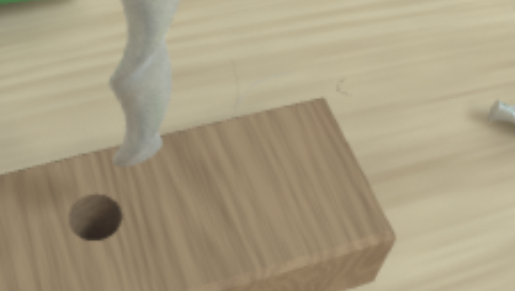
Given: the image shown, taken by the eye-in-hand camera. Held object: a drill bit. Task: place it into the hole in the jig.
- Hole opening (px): [95, 217]
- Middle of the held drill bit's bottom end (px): [137, 151]
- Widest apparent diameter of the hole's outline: 54 px
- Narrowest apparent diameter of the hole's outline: 46 px
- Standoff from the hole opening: 26.4 mm
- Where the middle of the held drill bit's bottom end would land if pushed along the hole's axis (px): [141, 225]
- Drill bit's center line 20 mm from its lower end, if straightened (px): [133, 77]
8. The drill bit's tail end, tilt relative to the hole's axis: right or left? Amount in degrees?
Right, 2.4°
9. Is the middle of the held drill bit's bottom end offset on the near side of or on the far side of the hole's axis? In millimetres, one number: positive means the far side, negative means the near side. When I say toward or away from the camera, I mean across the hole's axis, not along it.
-3.3
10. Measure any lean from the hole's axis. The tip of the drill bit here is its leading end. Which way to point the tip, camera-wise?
Toward the camera.
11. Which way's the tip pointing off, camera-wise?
Away from the camera.
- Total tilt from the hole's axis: 5.7°
